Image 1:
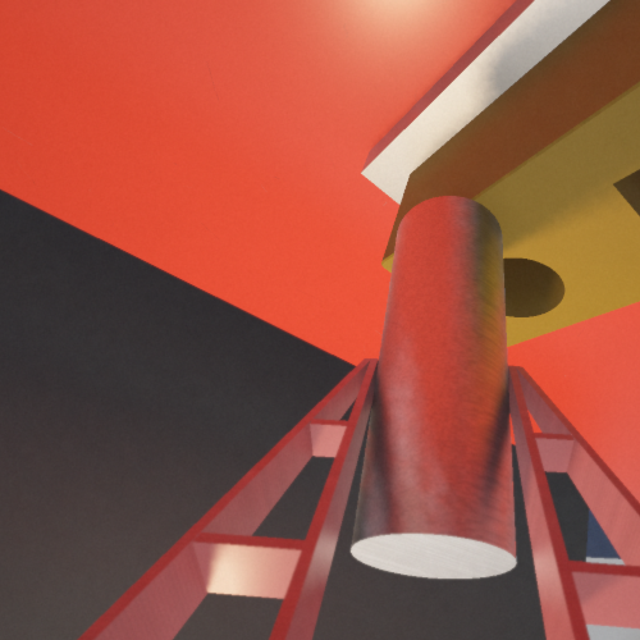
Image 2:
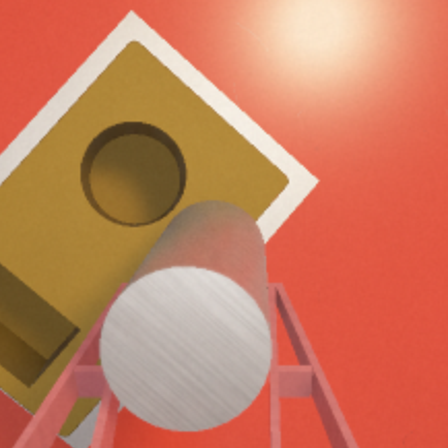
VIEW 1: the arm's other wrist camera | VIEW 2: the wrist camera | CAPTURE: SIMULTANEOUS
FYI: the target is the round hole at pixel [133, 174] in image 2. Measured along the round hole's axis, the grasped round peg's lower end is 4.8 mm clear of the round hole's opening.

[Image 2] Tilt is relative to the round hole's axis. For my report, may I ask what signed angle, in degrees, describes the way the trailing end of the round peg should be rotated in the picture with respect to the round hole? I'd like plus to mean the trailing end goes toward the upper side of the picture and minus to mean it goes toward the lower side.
+8°

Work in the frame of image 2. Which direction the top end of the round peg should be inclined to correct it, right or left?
It should be inclined to the right.

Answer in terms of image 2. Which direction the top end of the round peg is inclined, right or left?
It is inclined to the left.

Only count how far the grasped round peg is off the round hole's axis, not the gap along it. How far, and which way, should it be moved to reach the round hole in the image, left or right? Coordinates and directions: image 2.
22.4 mm left

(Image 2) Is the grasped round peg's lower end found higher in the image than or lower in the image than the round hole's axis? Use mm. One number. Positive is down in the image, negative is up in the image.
22.3

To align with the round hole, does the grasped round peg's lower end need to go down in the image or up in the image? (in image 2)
up

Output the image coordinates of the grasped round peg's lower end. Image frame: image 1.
(448, 242)

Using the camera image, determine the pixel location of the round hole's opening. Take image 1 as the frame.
(516, 290)

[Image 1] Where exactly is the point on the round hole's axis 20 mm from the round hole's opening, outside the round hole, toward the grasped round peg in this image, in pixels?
(508, 341)

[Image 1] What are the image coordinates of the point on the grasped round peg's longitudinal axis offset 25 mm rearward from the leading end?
(445, 306)

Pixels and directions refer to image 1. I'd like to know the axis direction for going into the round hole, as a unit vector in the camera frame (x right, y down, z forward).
[0.22, -0.88, 0.43]

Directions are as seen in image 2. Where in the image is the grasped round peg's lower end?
(213, 252)

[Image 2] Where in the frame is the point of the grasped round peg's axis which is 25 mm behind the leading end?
(207, 271)

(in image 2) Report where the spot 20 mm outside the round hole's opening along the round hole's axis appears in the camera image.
(133, 171)

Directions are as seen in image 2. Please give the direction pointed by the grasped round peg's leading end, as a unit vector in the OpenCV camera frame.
[0.00, -0.17, 0.98]

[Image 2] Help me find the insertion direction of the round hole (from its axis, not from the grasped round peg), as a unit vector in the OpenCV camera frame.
[-0.15, -0.04, 0.99]

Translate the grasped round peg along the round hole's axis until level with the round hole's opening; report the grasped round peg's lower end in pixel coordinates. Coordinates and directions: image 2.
(211, 251)

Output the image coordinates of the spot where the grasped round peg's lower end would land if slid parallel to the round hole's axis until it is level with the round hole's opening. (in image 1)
(452, 229)

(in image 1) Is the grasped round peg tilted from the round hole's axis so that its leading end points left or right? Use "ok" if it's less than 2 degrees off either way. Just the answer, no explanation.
left
